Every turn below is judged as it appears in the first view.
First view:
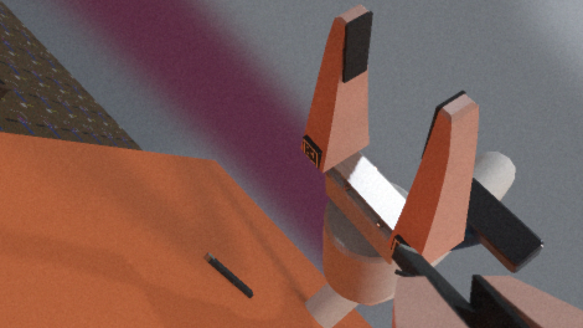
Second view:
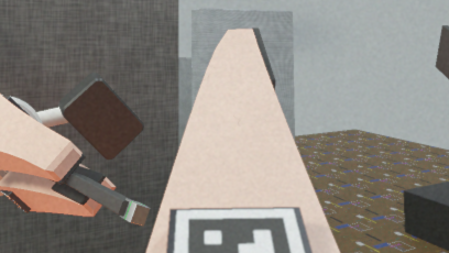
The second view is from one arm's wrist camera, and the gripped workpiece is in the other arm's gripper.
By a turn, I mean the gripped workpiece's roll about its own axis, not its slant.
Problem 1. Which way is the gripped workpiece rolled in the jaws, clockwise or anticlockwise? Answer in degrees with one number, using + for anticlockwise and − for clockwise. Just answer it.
-22.1
